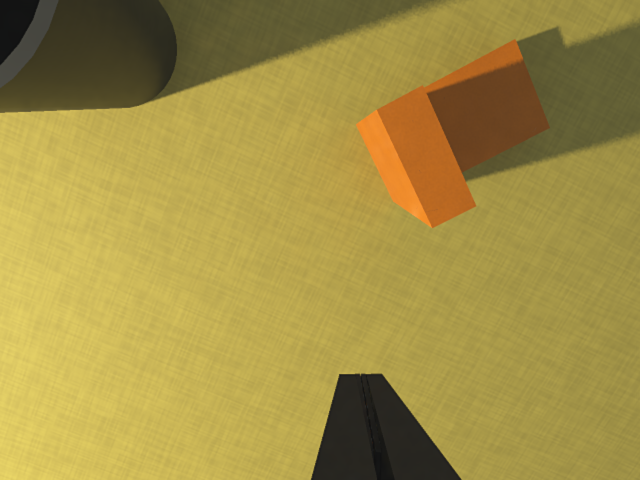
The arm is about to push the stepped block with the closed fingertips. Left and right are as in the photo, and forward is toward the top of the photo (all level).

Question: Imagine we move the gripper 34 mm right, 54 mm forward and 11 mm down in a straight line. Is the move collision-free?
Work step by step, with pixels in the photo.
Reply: Path of the gripper's tip: (360, 387) to (495, 169)
Height above the table: 102 mm to 91 mm
Nothing is in the way.
Answer: Yes.
